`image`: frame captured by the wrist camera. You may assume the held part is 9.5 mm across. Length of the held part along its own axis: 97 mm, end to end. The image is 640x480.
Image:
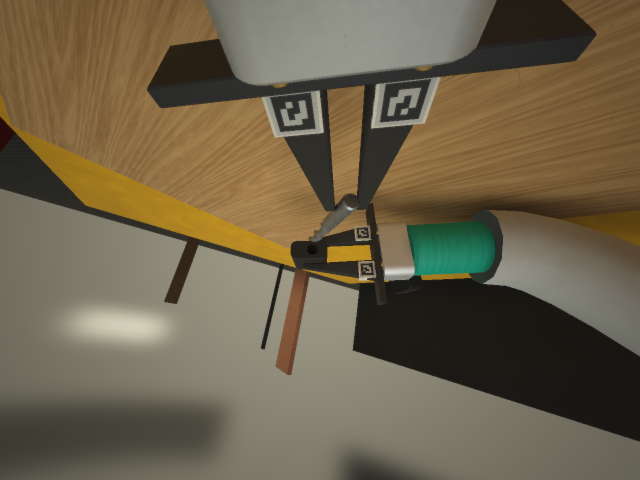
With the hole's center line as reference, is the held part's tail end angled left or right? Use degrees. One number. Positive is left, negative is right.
-13

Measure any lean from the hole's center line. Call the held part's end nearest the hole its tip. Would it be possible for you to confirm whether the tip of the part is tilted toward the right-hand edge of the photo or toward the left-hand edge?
It is tilted toward the left-hand edge.

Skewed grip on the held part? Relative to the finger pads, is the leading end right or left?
left

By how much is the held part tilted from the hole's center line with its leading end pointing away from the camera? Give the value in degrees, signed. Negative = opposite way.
11

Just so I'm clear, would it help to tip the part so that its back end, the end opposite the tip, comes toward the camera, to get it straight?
No

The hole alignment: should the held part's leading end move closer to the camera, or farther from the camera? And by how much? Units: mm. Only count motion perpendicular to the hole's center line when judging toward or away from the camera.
1 mm closer

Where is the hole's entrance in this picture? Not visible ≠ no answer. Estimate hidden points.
x=312, y=249

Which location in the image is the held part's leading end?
x=313, y=239

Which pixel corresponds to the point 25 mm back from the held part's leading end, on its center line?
x=319, y=233

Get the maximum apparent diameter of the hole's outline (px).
11

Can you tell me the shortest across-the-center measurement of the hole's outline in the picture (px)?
10

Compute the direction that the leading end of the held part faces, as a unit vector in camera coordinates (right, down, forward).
[-0.21, 0.22, 0.95]

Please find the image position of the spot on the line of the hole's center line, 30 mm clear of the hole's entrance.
x=311, y=238

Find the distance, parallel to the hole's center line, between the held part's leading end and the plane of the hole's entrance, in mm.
Can't tell exactly at this size: about 3 to 27 mm. A closer look would settle it.

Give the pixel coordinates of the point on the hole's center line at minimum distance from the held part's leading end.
x=311, y=240

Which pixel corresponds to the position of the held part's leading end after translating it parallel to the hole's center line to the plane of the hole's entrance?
x=314, y=248
